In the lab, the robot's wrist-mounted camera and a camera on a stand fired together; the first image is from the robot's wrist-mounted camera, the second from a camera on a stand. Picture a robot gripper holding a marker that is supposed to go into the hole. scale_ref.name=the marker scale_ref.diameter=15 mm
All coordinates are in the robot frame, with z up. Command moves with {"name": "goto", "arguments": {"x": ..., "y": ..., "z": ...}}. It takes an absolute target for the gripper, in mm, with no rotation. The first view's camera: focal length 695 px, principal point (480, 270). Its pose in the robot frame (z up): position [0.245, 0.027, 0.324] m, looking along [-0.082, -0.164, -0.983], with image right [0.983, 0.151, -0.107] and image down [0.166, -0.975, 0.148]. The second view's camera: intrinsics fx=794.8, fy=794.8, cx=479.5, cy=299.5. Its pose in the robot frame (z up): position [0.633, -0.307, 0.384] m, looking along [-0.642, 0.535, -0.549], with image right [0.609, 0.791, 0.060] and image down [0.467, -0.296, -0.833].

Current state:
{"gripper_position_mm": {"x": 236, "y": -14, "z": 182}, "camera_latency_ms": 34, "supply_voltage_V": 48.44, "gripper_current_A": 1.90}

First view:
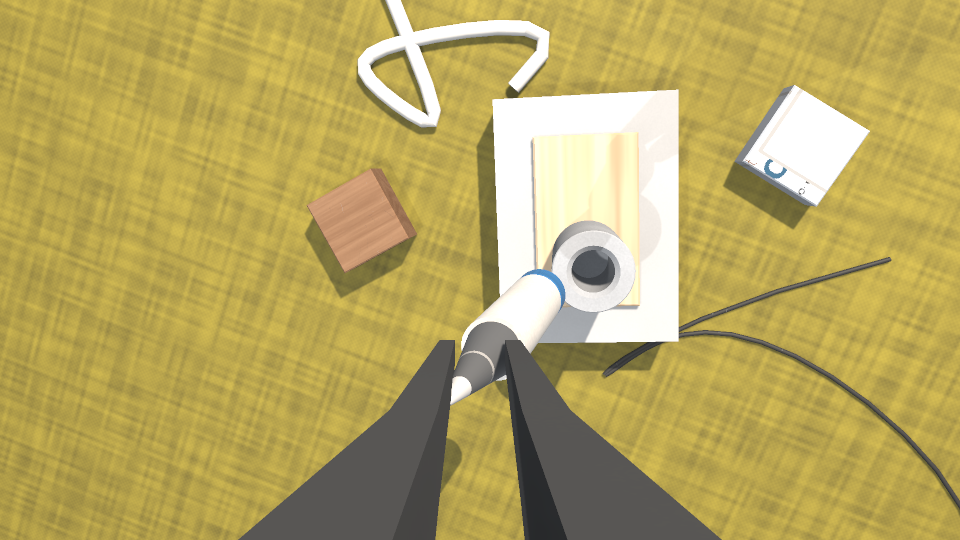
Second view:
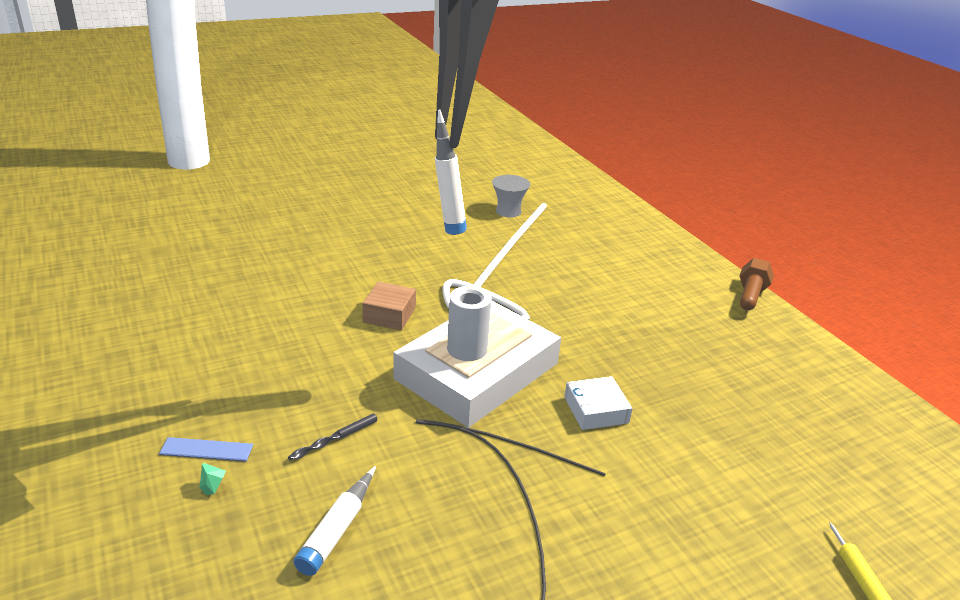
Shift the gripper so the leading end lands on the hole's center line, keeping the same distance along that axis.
{"name": "goto", "arguments": {"x": 254, "y": -12, "z": 182}}
